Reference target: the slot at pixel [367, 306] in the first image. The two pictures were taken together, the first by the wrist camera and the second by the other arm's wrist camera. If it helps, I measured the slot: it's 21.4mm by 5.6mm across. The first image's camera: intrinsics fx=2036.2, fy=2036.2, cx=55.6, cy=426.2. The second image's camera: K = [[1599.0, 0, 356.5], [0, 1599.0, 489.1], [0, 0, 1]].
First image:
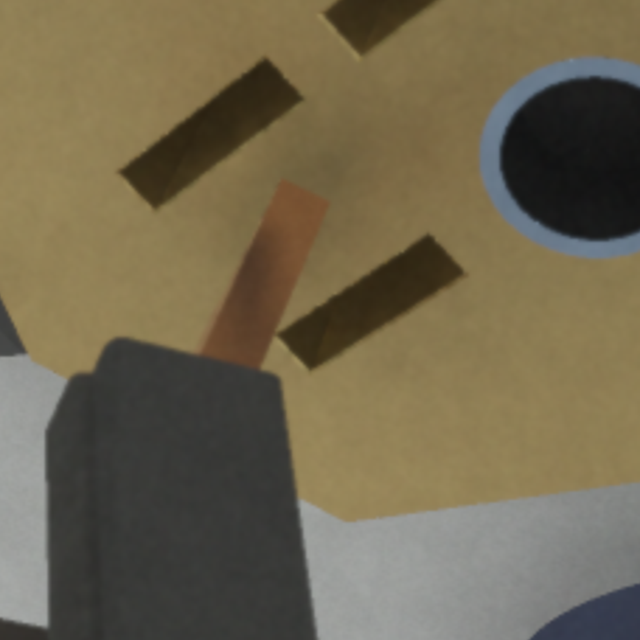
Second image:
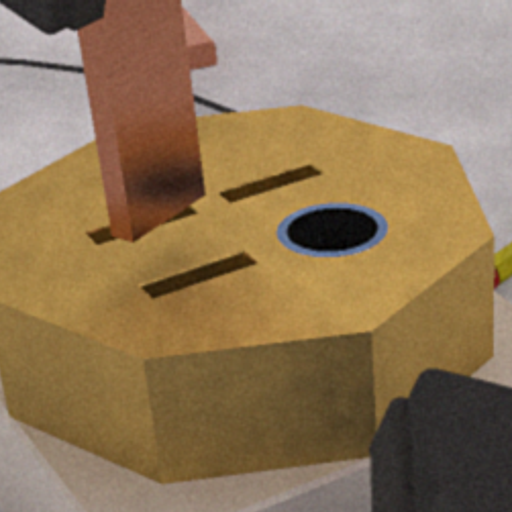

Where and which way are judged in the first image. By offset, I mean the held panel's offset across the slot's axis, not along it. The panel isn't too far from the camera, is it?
No, it isn't.

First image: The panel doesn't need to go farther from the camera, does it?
Yes, it does.

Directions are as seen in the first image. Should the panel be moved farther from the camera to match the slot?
Yes

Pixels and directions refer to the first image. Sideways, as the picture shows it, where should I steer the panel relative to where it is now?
Further right

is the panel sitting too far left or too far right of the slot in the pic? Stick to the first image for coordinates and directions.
too far left

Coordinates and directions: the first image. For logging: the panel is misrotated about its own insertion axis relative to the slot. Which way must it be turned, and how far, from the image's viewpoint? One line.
clockwise 24 degrees

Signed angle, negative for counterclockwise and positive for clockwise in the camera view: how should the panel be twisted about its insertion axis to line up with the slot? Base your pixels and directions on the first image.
24°

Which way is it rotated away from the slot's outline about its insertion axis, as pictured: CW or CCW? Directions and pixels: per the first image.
CCW
